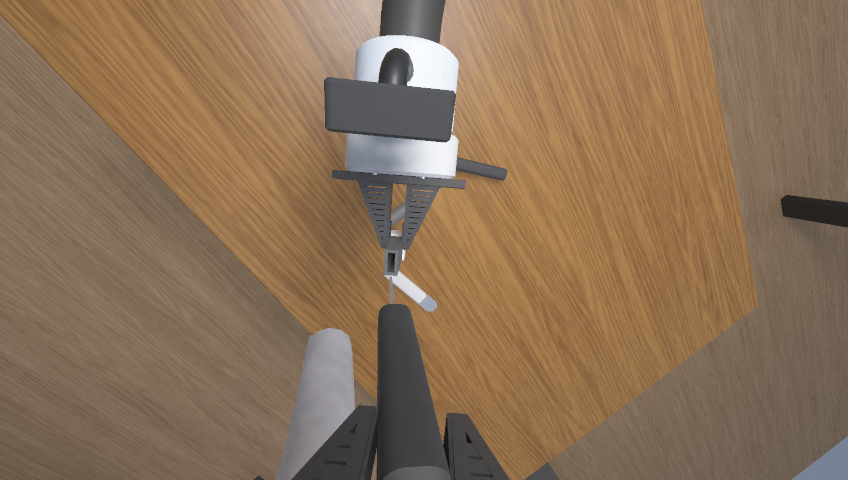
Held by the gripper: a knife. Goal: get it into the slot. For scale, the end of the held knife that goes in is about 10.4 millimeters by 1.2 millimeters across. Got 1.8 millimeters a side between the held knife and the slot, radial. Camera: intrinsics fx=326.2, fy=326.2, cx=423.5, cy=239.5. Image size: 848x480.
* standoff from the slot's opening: 21.4 mm

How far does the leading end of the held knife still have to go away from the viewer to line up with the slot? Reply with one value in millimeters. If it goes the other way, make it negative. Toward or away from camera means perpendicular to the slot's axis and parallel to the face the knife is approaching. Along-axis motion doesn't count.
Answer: -3.7
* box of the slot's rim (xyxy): [387, 252, 394, 272]
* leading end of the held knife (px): (389, 281)
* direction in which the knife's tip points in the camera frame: [-0.14, -0.19, 0.97]
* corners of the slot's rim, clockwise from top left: (387, 252), (394, 253), (393, 272), (387, 272)
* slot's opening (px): (390, 262)

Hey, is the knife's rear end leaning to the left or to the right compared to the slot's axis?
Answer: right

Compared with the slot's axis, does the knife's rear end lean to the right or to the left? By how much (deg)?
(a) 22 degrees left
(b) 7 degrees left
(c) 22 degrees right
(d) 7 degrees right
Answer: d
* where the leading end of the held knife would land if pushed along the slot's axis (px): (393, 269)

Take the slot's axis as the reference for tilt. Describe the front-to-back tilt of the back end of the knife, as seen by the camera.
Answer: Leaning toward the camera

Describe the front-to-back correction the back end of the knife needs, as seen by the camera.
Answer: Leaning away from the camera
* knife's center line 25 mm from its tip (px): (391, 295)
